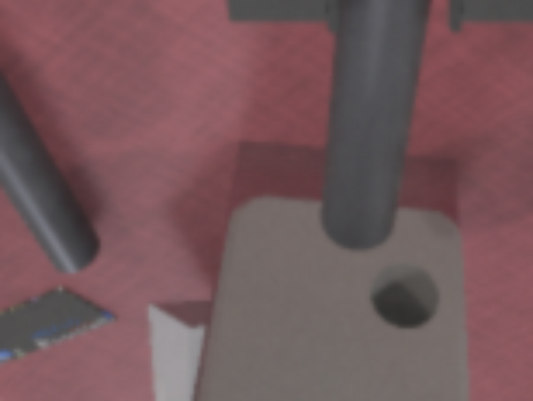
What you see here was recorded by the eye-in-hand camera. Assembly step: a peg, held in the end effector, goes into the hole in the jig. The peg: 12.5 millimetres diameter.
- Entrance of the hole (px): (404, 295)
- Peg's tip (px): (357, 217)
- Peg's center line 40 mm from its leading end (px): (378, 47)
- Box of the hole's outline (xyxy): [370, 263, 439, 328]
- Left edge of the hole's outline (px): (371, 287)
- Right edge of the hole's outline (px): (439, 302)
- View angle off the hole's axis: 29.7 deg
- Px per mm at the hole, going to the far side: 5.1
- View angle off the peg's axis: 34.7 deg
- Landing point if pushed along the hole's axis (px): (346, 287)
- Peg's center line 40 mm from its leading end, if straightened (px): (384, 53)

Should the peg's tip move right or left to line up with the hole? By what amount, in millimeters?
Right, 11 mm

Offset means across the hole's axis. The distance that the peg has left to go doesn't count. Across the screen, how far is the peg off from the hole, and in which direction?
11 mm to the left

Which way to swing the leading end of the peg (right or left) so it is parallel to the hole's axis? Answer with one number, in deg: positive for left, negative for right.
1.3
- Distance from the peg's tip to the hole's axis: 11 mm
